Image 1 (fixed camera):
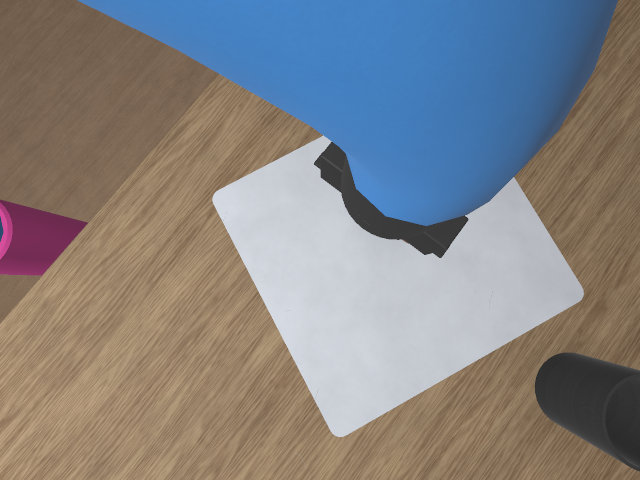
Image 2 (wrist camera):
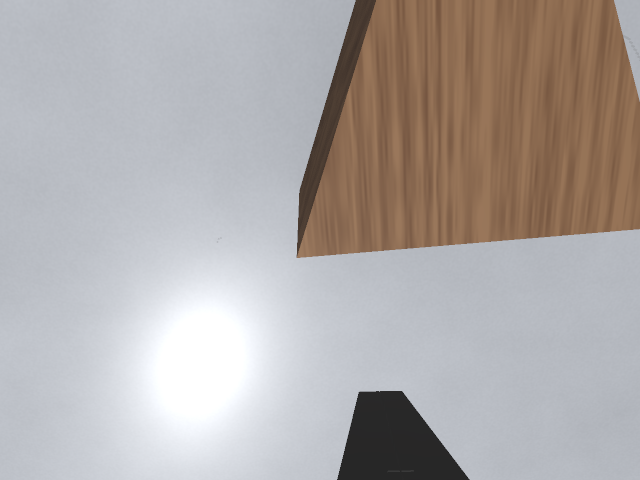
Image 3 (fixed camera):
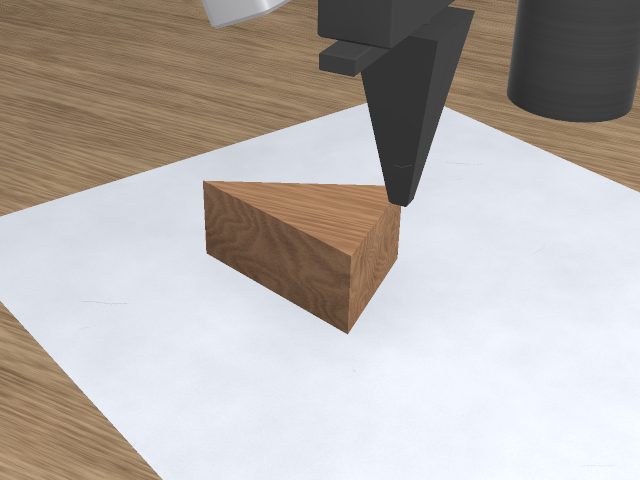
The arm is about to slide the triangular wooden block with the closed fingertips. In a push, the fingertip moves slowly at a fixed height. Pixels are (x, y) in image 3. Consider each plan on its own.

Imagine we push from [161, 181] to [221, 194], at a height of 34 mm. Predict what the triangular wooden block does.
It slides along with almost no turn.

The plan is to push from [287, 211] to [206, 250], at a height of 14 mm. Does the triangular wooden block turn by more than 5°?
Yes.

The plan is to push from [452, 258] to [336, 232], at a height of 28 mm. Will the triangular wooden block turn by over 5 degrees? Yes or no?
No

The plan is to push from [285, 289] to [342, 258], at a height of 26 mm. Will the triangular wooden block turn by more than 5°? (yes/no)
yes

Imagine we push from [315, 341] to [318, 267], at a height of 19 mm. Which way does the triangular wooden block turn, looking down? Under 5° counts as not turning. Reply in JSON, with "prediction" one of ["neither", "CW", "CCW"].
{"prediction": "CCW"}

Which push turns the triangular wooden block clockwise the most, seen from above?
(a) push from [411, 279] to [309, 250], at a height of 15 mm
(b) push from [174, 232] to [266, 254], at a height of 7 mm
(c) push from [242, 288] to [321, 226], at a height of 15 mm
(c)
